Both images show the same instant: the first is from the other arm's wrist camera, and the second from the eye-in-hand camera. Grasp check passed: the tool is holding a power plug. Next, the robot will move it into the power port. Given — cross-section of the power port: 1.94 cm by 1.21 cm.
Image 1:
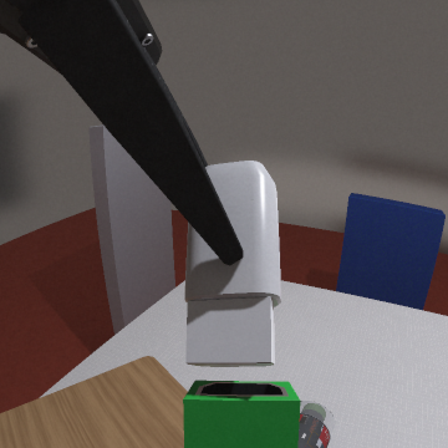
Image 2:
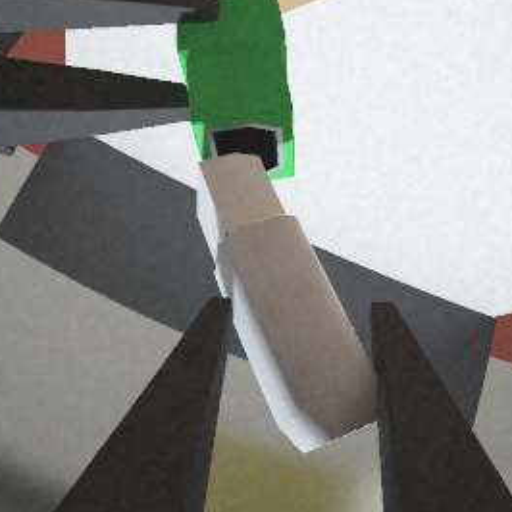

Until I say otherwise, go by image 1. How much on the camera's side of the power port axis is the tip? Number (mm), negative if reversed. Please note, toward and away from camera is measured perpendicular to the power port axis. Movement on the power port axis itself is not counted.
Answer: 4.9
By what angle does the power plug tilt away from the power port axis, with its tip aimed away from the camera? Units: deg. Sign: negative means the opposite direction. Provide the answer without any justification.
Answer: -13
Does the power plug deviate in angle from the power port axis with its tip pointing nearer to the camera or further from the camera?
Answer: Nearer
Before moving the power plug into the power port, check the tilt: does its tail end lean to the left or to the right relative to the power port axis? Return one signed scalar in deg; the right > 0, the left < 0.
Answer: -1
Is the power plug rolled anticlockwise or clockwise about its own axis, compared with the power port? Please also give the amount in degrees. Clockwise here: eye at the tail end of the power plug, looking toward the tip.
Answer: 11° clockwise
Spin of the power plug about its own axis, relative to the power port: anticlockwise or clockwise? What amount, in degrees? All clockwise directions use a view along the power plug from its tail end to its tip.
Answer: 11° clockwise
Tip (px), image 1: (233, 365)
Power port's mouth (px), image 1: (241, 388)
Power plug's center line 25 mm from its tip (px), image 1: (233, 263)
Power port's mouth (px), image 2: (247, 153)
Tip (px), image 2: (226, 181)
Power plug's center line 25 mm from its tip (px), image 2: (276, 297)
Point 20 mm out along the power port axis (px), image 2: (262, 245)
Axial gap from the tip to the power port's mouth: 6.8 mm
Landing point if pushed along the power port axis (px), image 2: (222, 152)
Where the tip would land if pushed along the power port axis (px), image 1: (232, 393)
